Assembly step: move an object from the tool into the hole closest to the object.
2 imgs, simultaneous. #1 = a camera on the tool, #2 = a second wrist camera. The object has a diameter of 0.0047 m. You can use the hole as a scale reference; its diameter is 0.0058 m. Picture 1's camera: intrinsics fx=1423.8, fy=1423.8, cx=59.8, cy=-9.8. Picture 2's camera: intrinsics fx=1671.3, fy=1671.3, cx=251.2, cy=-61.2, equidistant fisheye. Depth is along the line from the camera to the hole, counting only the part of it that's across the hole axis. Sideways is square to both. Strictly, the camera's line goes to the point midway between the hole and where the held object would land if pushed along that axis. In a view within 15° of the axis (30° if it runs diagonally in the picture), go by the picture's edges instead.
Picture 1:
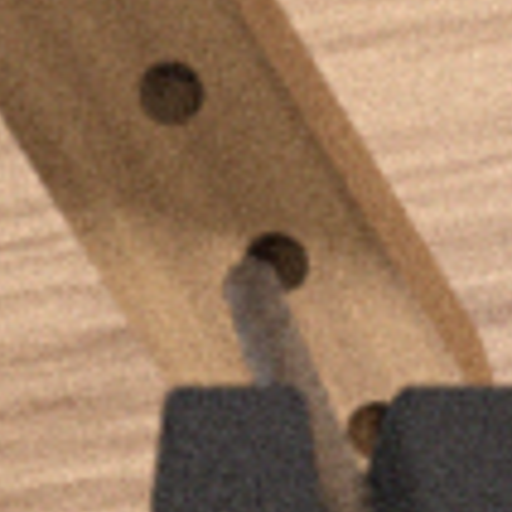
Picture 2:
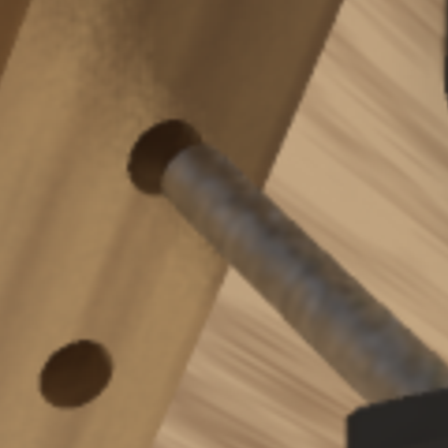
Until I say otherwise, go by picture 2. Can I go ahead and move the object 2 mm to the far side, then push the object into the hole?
Not yet. Tilt the object's tail end 10 deg to the near side, pivoting on its tip. Then make that move, and guide it straight in.
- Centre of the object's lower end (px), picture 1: [250, 286]
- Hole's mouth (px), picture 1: [275, 264]
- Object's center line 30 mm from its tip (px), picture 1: [319, 469]
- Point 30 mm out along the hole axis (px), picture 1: [269, 427]
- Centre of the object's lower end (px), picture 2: [192, 174]
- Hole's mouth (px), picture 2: [165, 158]
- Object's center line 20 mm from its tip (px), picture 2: [376, 354]
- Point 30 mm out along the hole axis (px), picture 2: [405, 382]
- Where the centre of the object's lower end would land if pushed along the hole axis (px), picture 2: [153, 138]
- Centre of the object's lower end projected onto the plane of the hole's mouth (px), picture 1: [252, 260]
